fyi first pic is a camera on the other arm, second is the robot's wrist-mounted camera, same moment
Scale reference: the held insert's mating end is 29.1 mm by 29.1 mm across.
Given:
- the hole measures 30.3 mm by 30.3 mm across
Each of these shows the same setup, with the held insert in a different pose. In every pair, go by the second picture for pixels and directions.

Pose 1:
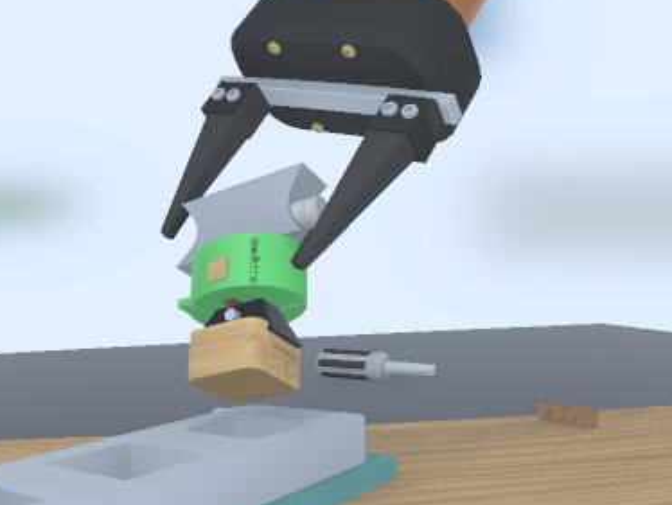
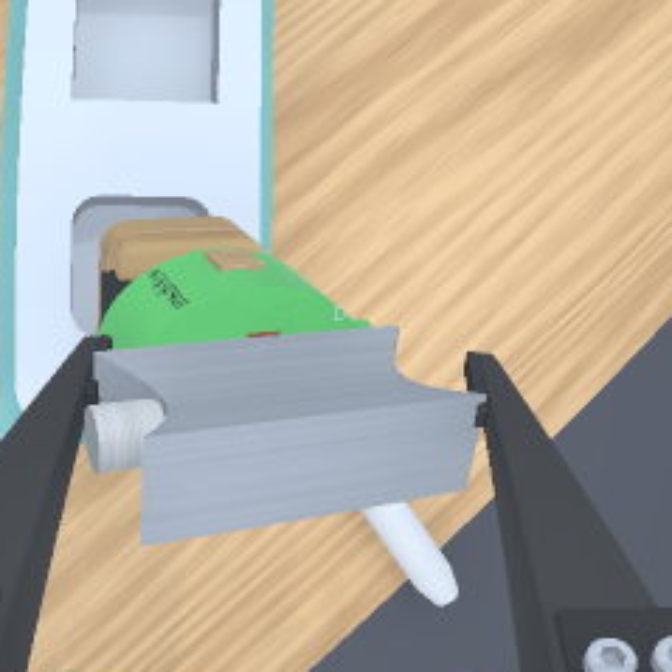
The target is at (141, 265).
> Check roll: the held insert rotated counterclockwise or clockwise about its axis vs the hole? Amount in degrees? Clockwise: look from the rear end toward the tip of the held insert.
Counterclockwise, 2 degrees

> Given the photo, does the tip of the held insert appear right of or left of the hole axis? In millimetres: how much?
Right, 4.5 mm

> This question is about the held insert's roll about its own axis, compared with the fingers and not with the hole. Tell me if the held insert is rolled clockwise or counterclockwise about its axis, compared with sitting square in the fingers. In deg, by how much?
Clockwise, 4 degrees

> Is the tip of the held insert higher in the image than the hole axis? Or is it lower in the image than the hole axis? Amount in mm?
Lower, 4.9 mm

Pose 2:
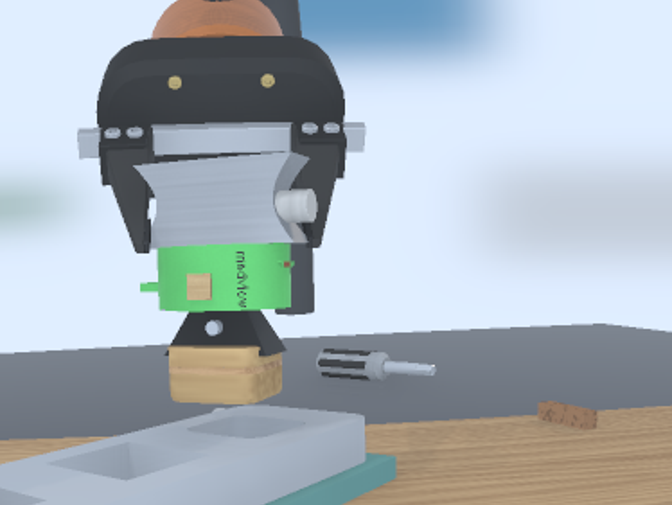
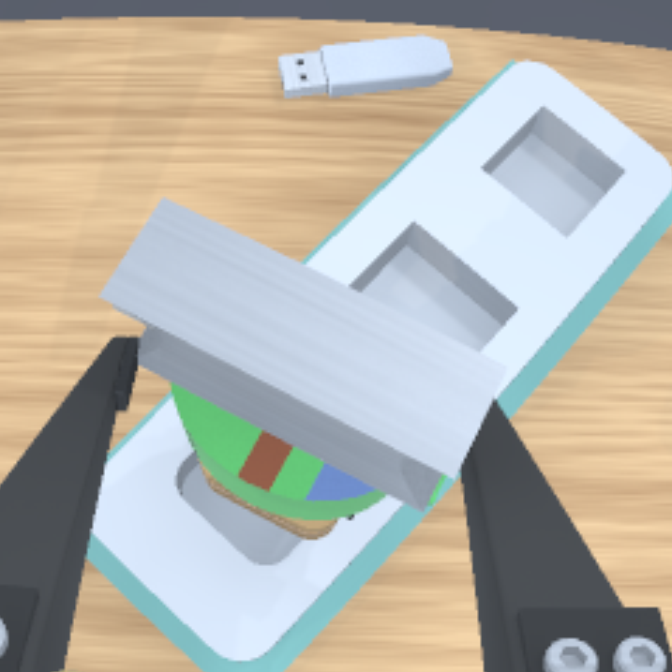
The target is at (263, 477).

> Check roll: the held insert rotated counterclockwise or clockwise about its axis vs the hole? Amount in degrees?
Counterclockwise, 15 degrees

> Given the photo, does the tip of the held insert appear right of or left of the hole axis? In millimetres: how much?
Right, 5.9 mm

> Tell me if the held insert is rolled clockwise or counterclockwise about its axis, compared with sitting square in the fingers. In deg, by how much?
Clockwise, 26 degrees

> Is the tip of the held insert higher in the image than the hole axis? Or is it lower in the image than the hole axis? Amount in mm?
Higher, 2.7 mm

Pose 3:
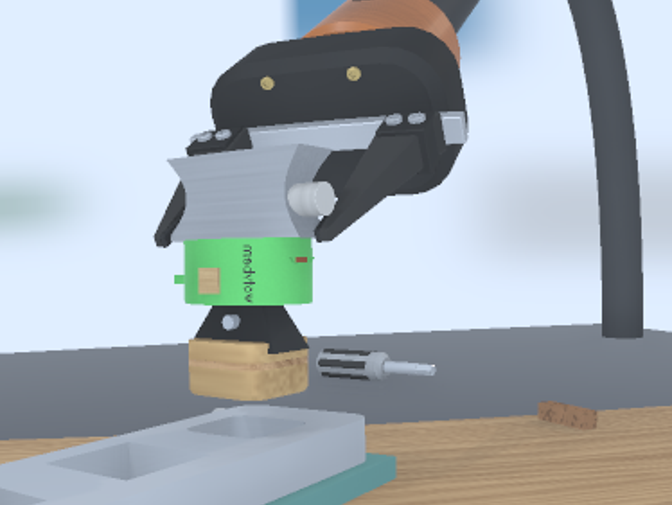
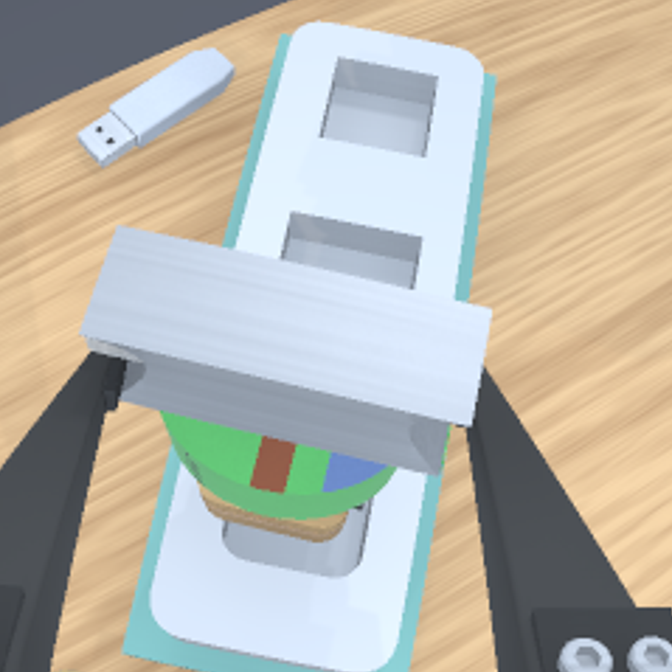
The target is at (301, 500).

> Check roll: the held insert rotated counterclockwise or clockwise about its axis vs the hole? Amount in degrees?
Clockwise, 2 degrees

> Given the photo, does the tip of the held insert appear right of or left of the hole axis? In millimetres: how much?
Left, 3.7 mm

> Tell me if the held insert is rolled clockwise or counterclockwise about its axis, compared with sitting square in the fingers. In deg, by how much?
Clockwise, 12 degrees

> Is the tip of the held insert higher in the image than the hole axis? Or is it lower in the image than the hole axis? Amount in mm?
Higher, 4.8 mm

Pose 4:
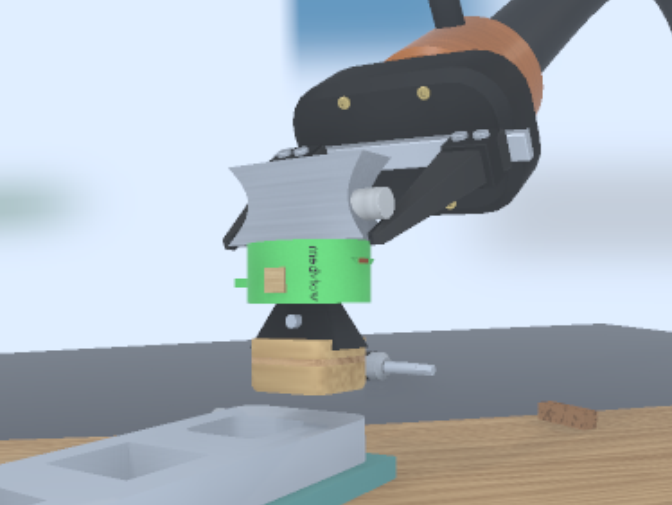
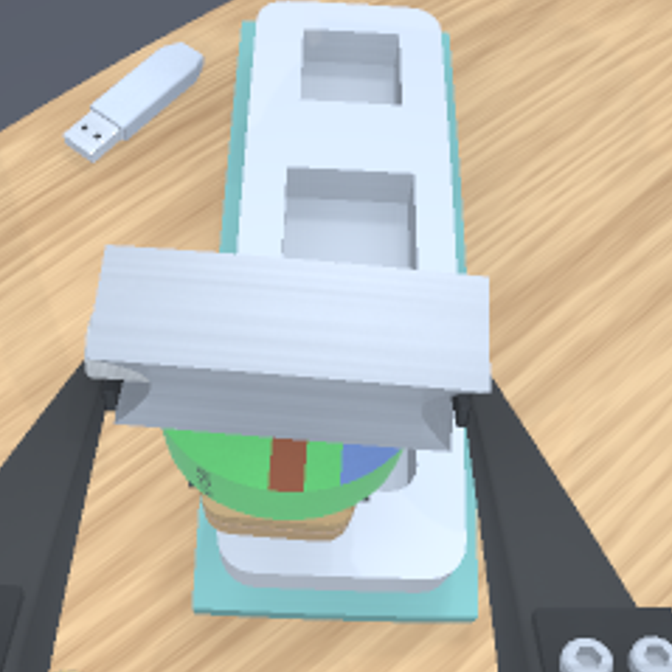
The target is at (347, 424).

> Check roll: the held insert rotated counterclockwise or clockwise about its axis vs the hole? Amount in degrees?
Clockwise, 2 degrees

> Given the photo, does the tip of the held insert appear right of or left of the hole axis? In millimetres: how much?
Left, 12.8 mm

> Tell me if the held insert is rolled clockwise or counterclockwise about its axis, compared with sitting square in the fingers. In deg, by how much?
Clockwise, 2 degrees

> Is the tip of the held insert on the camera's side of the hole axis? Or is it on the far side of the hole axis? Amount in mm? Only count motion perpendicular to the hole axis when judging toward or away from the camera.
Camera's side, 16.1 mm

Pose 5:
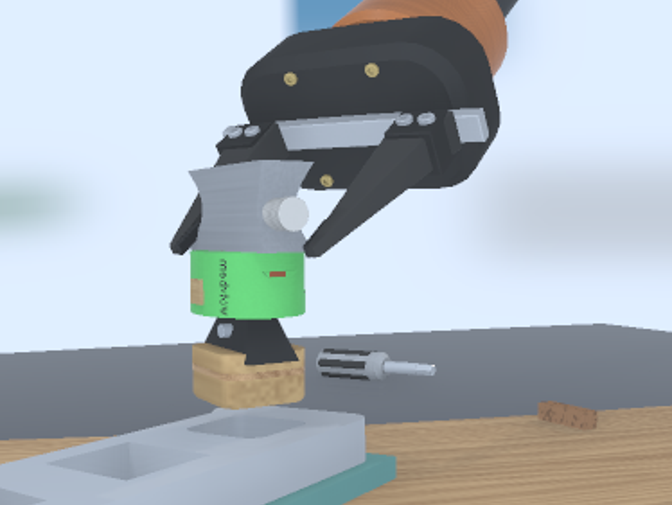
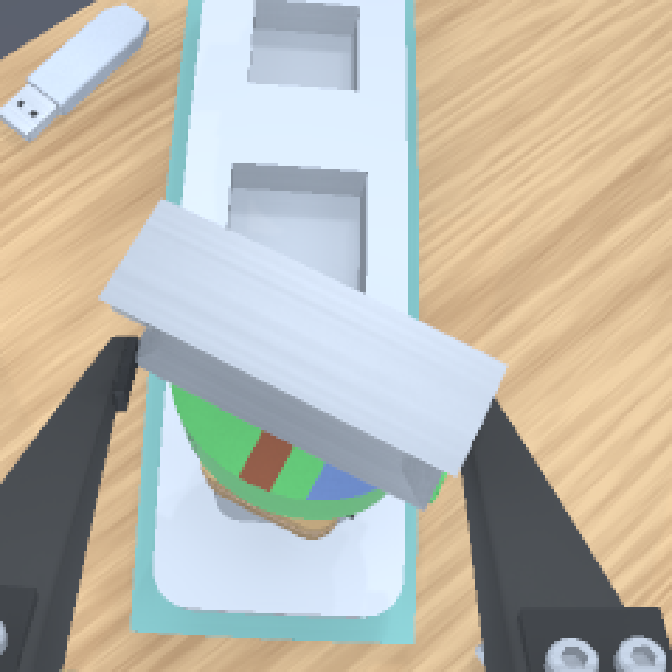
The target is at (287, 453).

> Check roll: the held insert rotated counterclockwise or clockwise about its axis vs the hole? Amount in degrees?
Clockwise, 25 degrees

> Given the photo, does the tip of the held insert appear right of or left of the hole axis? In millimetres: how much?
Right, 0.5 mm

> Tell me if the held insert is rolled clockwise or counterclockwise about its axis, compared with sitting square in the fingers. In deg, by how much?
Clockwise, 25 degrees

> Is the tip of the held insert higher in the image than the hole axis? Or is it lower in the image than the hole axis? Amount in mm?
Lower, 2.1 mm

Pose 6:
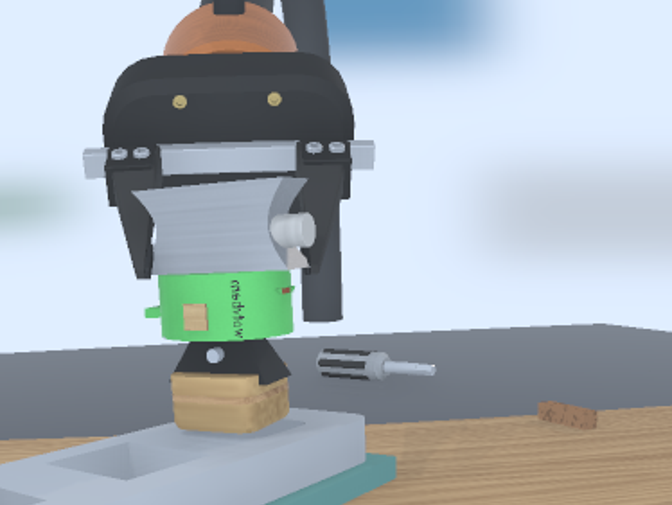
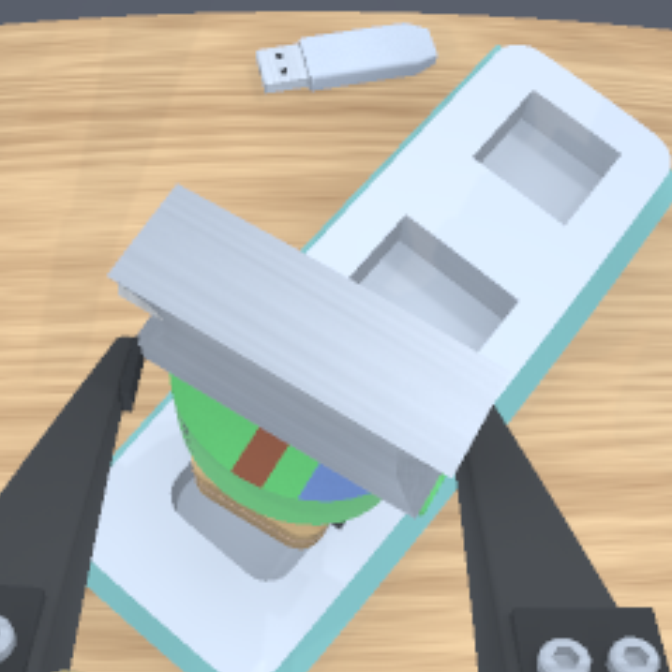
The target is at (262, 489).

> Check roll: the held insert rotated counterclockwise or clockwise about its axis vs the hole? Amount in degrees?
Counterclockwise, 9 degrees

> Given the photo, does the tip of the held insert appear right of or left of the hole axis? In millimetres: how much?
Right, 4.3 mm

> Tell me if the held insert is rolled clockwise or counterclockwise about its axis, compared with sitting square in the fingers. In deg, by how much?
Clockwise, 29 degrees

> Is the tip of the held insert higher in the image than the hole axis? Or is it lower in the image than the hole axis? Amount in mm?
Higher, 5.0 mm
